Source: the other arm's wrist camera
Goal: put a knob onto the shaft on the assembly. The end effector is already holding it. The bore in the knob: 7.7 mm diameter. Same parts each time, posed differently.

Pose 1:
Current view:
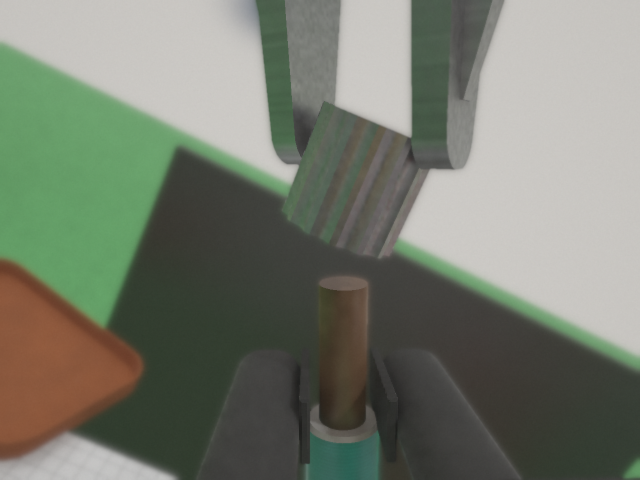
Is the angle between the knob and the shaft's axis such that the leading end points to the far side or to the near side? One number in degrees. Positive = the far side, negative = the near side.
+4
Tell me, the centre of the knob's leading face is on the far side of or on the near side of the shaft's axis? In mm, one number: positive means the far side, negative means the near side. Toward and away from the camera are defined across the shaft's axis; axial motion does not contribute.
-2.1
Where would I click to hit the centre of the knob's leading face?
(336, 230)
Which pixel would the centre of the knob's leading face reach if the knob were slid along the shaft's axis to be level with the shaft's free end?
(336, 287)

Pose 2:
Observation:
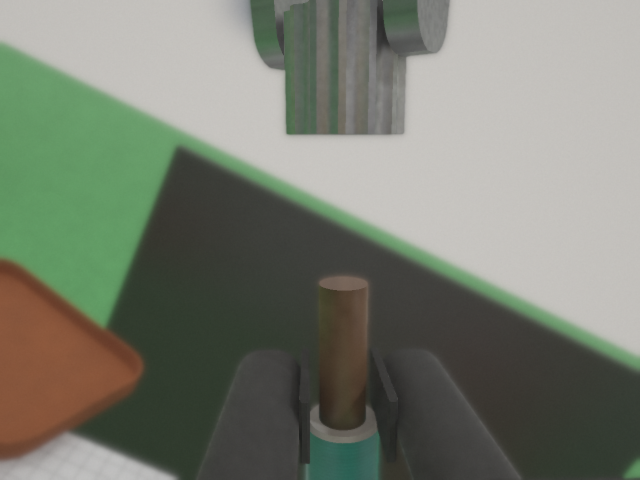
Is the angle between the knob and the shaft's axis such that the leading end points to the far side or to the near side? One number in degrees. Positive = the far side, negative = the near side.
0
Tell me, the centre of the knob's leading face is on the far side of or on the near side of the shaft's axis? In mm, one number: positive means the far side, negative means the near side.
0.0
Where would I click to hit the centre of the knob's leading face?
(344, 134)
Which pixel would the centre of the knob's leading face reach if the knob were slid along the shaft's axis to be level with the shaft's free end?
(343, 282)

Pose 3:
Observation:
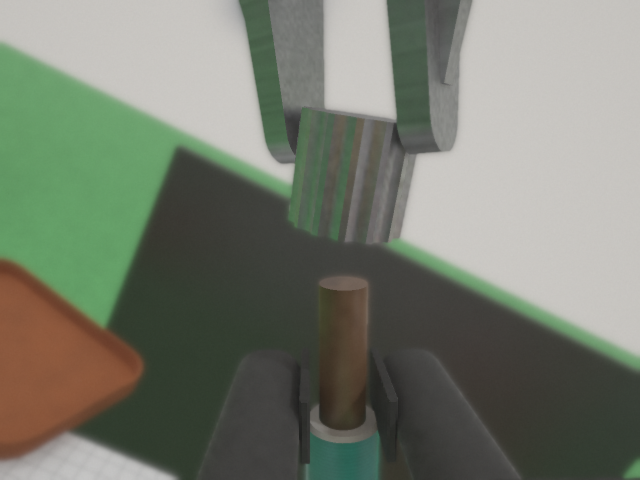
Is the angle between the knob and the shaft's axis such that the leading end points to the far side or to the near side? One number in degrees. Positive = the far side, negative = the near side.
+5
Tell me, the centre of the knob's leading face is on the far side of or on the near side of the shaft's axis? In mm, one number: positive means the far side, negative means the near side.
+0.1
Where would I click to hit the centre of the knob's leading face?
(344, 225)
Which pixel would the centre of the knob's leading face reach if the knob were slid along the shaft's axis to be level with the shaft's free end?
(343, 282)

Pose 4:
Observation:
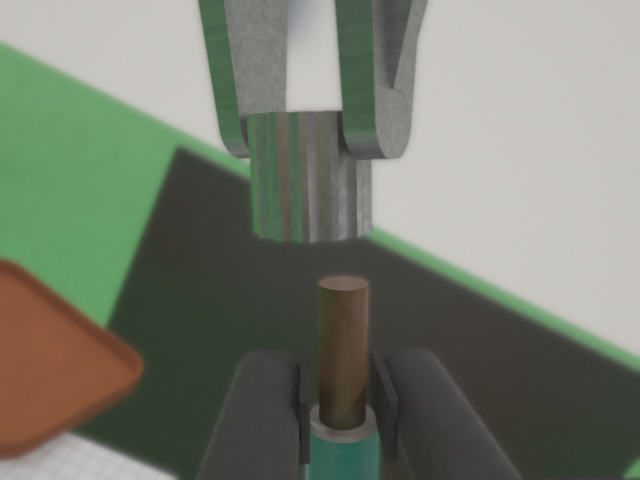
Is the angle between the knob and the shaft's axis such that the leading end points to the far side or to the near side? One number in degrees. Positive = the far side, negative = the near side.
+1
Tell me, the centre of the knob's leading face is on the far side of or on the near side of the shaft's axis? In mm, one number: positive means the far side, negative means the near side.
-3.0
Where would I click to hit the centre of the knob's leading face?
(313, 229)
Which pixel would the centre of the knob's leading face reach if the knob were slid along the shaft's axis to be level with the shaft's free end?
(313, 288)

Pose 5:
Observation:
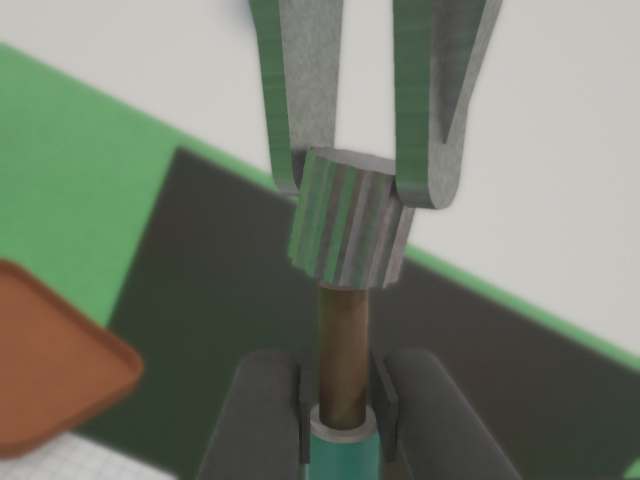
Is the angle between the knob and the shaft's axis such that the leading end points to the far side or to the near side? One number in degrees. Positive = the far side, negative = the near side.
+6
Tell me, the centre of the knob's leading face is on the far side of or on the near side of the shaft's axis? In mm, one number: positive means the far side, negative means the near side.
+0.1
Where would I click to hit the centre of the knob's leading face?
(342, 264)
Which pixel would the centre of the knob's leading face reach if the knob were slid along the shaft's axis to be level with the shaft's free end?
(342, 282)

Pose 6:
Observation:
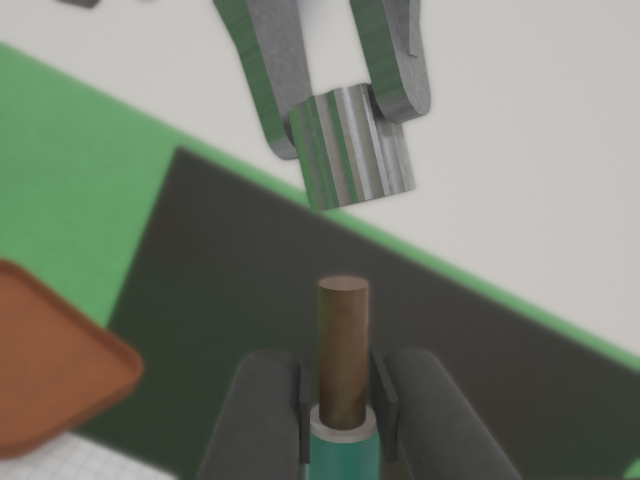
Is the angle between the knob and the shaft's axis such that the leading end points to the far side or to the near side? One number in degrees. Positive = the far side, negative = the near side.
-8
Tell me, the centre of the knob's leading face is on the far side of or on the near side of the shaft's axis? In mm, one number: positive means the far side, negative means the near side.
+4.7
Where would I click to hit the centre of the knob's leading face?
(363, 201)
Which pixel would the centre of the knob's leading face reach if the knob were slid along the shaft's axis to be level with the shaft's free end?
(362, 274)

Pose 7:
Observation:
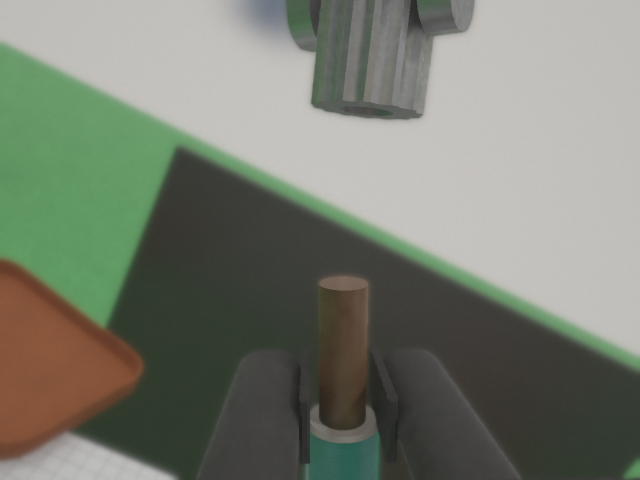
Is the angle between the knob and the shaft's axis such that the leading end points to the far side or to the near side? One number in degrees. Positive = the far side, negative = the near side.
-5
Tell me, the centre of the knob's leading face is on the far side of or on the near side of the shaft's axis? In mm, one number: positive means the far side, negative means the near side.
+3.8
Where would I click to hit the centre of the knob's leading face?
(366, 111)
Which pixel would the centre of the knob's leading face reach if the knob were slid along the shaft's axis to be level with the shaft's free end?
(363, 276)

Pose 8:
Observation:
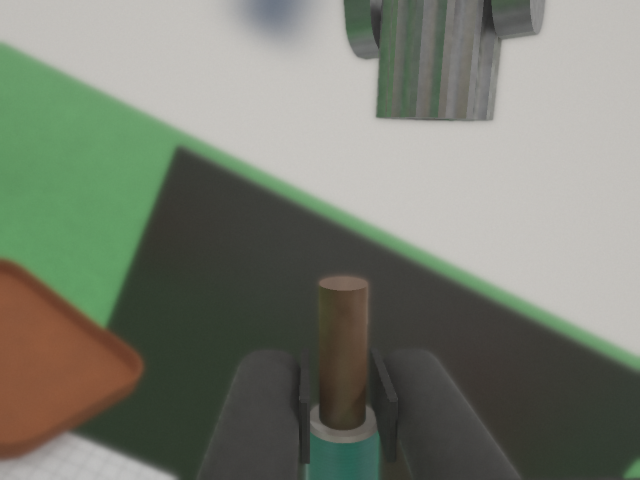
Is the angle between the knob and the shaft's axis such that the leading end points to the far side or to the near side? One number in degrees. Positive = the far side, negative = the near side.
+1
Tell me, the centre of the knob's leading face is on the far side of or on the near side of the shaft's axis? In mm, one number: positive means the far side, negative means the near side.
+3.9
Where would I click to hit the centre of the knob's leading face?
(432, 119)
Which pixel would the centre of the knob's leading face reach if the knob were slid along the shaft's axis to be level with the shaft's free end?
(425, 278)
